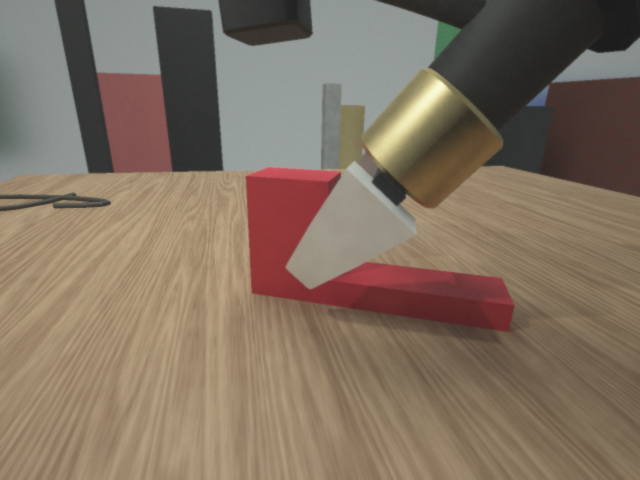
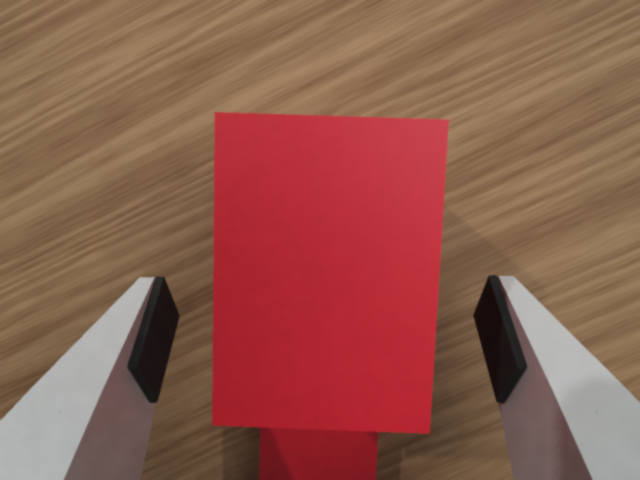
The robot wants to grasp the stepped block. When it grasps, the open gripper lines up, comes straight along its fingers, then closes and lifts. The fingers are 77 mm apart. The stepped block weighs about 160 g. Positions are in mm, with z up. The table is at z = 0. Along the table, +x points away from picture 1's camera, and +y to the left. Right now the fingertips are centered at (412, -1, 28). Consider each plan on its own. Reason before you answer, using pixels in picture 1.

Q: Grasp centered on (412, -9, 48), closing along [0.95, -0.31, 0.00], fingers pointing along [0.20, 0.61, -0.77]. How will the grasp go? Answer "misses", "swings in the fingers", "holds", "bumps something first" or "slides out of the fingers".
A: Open fingertips: (306, 239) and (344, 204)
Their height above the table: 48 mm
Way in: clear.
The fingers overlap it by 17 mm from their tips.
Width at the pads: 33 mm
Once gripped, the pads press on it head-on.
Weight: about 160 g
Center of mass: (332, 251)
The pads can hold that.
Answer: holds

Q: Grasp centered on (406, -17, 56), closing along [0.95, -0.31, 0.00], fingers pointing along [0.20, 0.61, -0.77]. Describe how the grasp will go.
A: Open fingertips: (322, 227) and (357, 194)
Their height above the table: 56 mm
Way in: clear.
The fingers overlap it by 2 mm from their tips.
They meet a corner or a slope.
That's too steep for friction to hold.
Answer: It slips out as the fingers close.
